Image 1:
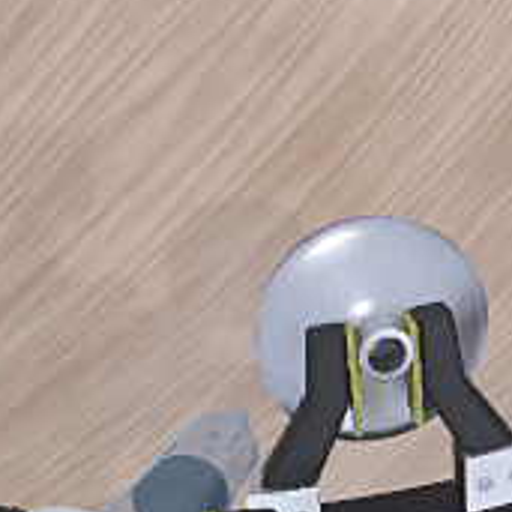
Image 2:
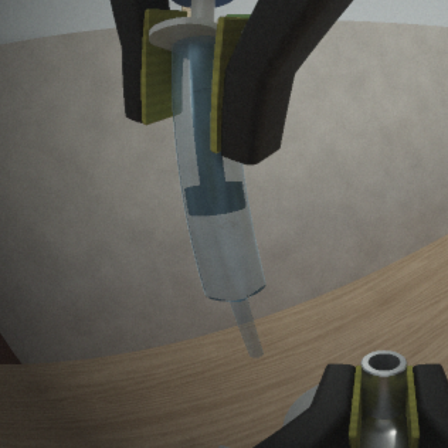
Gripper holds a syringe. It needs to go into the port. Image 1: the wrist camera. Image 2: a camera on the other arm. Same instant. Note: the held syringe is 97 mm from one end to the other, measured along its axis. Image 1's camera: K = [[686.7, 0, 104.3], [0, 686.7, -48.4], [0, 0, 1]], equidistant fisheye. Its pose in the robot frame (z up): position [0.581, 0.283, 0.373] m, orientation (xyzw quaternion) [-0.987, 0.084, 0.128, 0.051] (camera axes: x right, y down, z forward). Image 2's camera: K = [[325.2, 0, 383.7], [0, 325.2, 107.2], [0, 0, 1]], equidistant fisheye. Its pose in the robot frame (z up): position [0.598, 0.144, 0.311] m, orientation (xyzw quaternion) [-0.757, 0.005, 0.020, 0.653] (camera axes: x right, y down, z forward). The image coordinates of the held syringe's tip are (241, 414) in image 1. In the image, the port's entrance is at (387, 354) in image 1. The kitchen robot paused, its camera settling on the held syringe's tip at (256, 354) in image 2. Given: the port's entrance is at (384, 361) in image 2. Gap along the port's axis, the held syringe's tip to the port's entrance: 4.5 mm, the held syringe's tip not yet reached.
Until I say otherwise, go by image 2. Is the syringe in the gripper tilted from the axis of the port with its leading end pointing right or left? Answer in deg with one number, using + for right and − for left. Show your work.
Leading end at (256, 354)
50 mm back along its center line: (211, 170)
If it were straight, that would be at (241, 169)
The difference has a component of 29.8 px left
At about 4.0 px/mm, that's 29.8 / 4.0 = 7.4 mm
Its rear end leans asin(7.4 / 50) = 9° that way, so its leading end points right
Answer: 9
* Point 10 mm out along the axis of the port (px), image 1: (393, 364)
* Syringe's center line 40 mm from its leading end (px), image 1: (187, 489)
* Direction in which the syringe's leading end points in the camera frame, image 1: [0.40, 0.29, 0.87]
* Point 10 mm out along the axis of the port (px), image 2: (384, 333)
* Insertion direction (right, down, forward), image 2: [0.00, 0.99, -0.13]
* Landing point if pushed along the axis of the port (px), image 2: (258, 366)
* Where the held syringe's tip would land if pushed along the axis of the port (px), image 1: (242, 409)
